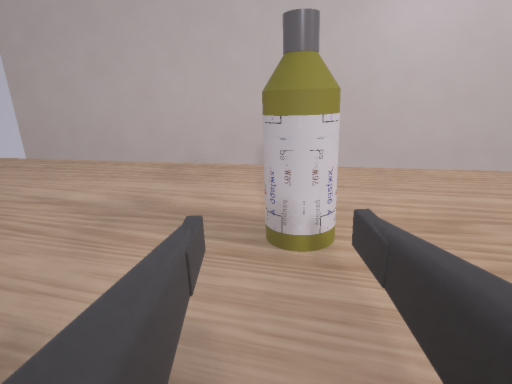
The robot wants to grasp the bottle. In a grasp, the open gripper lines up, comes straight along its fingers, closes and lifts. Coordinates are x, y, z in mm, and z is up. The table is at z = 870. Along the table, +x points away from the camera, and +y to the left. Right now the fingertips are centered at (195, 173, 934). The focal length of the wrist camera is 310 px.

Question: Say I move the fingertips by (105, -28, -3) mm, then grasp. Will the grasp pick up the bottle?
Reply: No.
